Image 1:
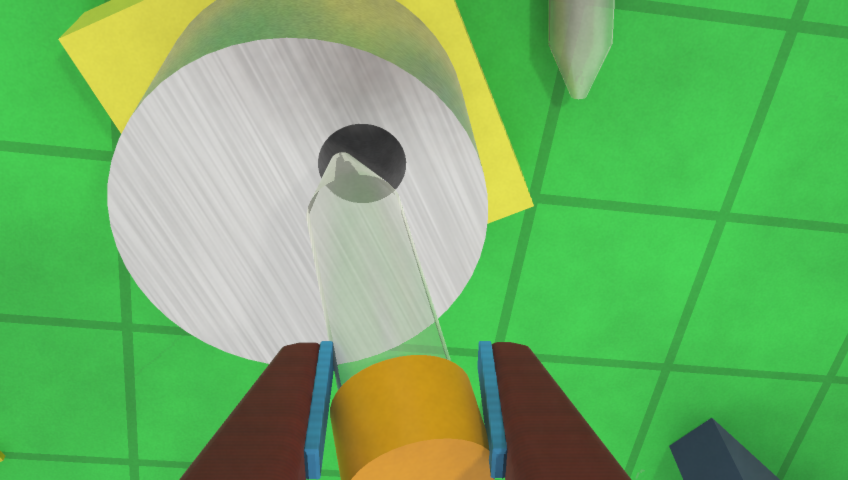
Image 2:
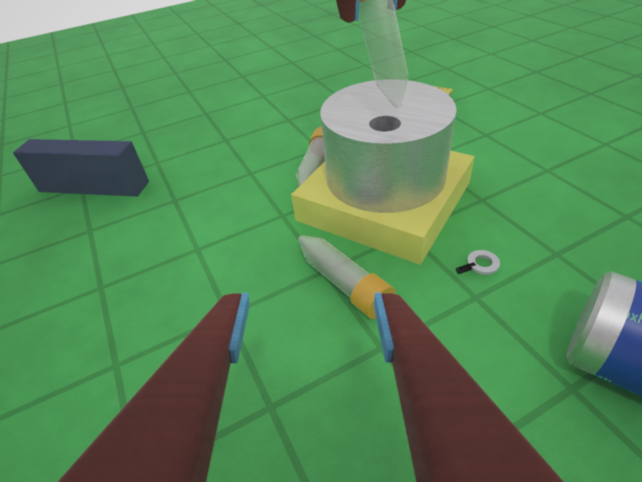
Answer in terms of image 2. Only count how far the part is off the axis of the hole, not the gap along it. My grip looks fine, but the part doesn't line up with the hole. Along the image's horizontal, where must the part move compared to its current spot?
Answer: To the left of it.

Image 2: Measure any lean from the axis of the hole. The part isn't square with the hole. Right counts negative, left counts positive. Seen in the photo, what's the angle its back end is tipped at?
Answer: 15°

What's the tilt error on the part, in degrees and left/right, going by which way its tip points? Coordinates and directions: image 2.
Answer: 15° right

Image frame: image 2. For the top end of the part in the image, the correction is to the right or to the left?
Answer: right

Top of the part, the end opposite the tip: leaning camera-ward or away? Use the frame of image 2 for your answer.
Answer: Away

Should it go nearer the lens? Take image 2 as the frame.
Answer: No

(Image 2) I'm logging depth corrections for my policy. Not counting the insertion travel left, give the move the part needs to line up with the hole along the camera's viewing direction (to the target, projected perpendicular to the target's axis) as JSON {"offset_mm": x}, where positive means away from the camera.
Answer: {"offset_mm": 2}

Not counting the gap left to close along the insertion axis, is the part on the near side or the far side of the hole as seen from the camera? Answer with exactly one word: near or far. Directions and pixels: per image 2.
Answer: near
